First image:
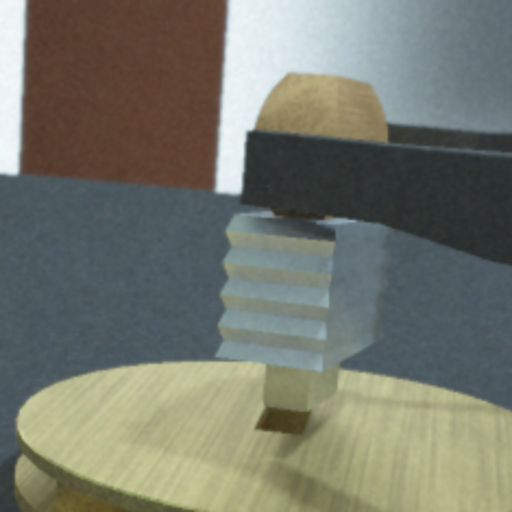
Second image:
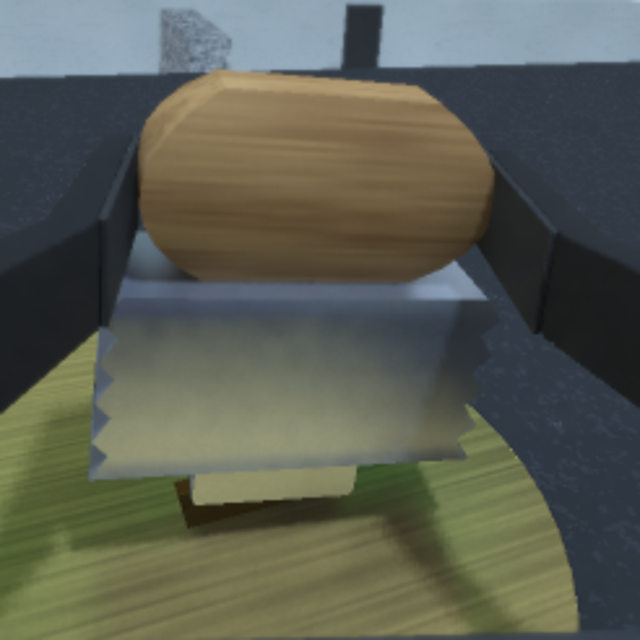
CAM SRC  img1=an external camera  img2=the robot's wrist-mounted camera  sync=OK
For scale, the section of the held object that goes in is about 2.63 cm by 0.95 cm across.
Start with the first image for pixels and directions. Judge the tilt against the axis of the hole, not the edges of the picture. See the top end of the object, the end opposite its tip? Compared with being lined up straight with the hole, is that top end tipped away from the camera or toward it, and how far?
Away from the camera, 4 degrees.
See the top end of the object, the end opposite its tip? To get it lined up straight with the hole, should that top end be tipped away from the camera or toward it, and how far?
Toward the camera, 4 degrees.
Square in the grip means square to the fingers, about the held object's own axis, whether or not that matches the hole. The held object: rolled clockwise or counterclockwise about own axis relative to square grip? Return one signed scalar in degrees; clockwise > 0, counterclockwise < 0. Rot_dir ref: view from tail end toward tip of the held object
-9
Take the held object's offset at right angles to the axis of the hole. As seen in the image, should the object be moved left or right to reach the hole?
Left
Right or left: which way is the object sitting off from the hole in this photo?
right
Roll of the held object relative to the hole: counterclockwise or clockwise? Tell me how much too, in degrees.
clockwise, 9°
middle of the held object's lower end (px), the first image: (300, 399)
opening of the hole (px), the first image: (285, 415)
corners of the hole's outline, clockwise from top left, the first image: (270, 397), (314, 402), (302, 435), (253, 429)
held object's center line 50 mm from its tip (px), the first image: (322, 164)
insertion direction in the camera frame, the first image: [-0.06, 0.97, 0.21]
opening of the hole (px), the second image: (258, 484)
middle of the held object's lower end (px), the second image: (268, 478)
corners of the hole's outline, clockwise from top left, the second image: (173, 482), (318, 447), (342, 487), (187, 528)
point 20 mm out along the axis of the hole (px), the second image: (264, 384)
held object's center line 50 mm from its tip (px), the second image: (311, 200)
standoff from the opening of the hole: 4 mm
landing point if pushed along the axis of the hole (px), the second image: (267, 496)
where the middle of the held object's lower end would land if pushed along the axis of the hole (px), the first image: (299, 416)
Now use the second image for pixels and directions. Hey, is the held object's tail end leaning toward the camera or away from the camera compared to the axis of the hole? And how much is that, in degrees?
away, 1°
